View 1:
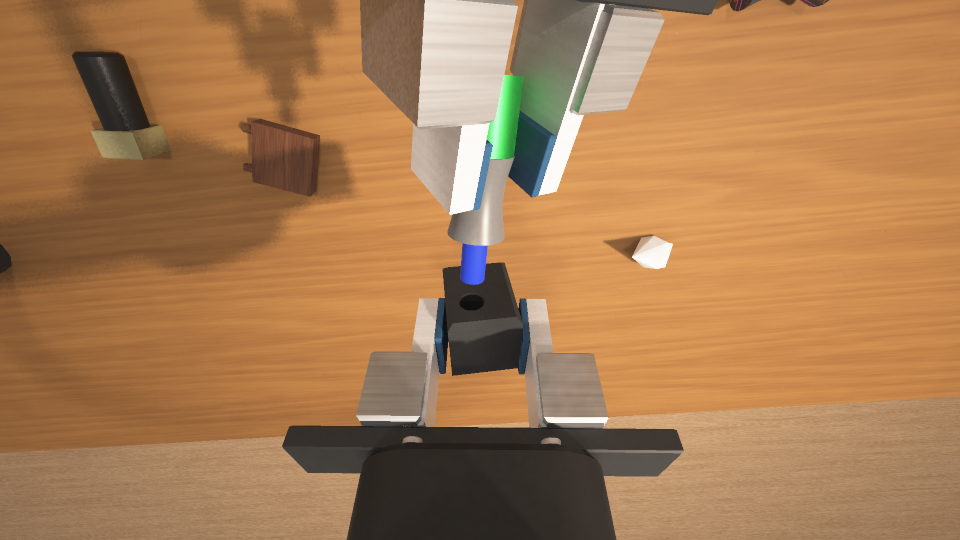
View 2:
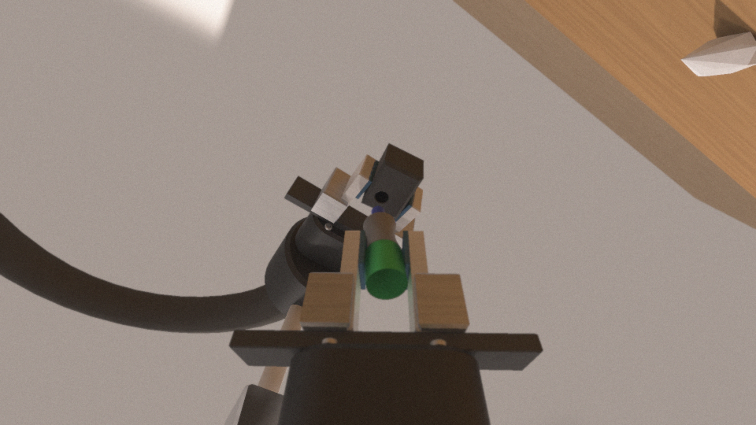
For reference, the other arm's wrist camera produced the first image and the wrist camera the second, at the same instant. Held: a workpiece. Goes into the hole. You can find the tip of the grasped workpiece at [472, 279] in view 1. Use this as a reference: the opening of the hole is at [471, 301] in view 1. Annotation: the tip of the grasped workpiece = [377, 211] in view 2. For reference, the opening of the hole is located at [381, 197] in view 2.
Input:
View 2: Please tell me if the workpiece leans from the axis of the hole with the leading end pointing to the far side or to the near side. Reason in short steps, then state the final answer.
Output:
If it were straight, the workpiece would be seen about 37° from end-on
It's seen about 30° from end-on
Its back end leans 37 - 30 = 7° to the near side, so its leading end points to the far side
So: Far side
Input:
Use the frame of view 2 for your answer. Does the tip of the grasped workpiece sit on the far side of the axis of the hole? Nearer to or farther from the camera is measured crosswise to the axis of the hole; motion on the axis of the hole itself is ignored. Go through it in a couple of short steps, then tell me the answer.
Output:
View 2: leading end at [377, 211], hole at [381, 197]
View 1: leading end at [472, 279], hole at [471, 301]
Let g be the gap along the axis, d the offset away from view 2's camera, and s the offset to the right in view 2
s ≈ -0.3 mm
In view 2 it looks 7.9 mm out along the axis: 0.56 g + 0.83 d = 7.9
In view 1 it looks 6.8 mm out along the axis: 0.73 g - 0.64 d + 0.23 s = 6.8
Solving: g = 11.2 mm, d = 2.0 mm
So: Yes
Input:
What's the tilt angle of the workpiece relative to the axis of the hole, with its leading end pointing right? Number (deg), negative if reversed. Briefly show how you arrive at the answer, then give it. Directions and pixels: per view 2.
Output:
Leading end at [377, 211]
50 mm back along its center line: [385, 274]
If it were straight, that would be at [362, 282]
The difference has a component of 21.0 px right
At about 2.48 px/mm, that's 21.0 / 2.48 = 8.5 mm
Its back end leans asin(8.5 / 50) = 10° that way, so its leading end points left
So: -10
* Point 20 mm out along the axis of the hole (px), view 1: [469, 251]
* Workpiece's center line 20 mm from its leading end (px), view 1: [477, 216]
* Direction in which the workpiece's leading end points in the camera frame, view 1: [-0.08, 0.89, 0.45]
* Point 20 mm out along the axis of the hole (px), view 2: [376, 218]
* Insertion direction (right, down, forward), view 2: [0.13, -0.58, 0.80]
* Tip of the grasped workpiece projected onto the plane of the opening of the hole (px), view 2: [380, 200]
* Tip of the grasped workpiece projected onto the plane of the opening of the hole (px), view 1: [473, 305]
